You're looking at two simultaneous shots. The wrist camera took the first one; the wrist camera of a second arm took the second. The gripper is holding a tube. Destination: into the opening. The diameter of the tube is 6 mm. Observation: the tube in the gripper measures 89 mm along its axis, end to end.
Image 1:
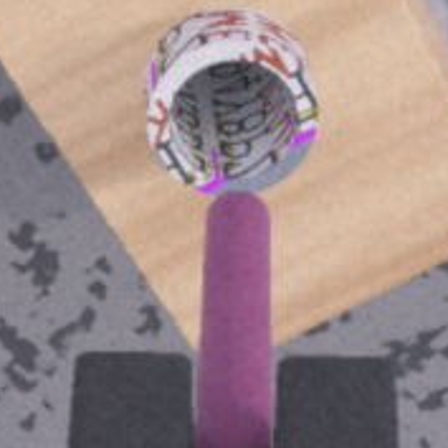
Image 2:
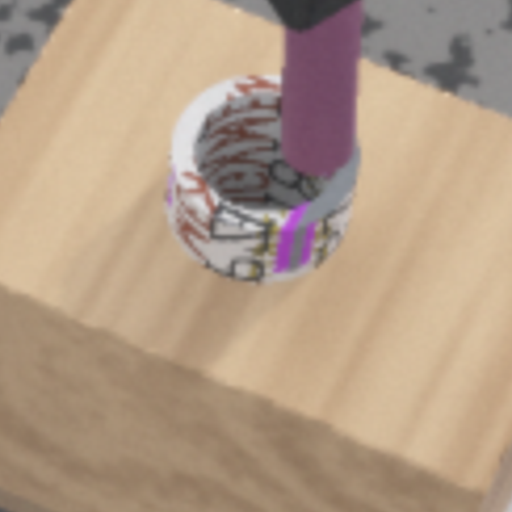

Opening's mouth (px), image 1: (233, 120)
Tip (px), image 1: (237, 220)
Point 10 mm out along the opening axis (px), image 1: (241, 169)
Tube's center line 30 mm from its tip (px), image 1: (234, 392)
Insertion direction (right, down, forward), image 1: [-0.05, -0.56, 0.82]
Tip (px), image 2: (317, 144)
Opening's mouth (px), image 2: (265, 152)
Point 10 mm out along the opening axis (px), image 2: (276, 79)
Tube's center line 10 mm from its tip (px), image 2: (320, 71)
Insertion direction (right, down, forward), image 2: [0.00, 0.41, 0.91]
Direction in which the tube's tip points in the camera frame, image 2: [0.09, 0.38, 0.92]
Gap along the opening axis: 8.2 mm
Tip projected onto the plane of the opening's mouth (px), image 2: (307, 202)
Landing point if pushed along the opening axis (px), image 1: (231, 178)
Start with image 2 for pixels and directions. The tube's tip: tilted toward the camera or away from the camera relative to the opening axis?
Away
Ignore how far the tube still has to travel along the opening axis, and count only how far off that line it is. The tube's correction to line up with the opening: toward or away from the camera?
Away
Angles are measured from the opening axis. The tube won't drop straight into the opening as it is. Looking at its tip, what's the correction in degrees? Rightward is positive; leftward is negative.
-5°
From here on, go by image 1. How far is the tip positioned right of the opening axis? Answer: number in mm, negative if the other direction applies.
-1.0
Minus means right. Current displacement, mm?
1.0 mm
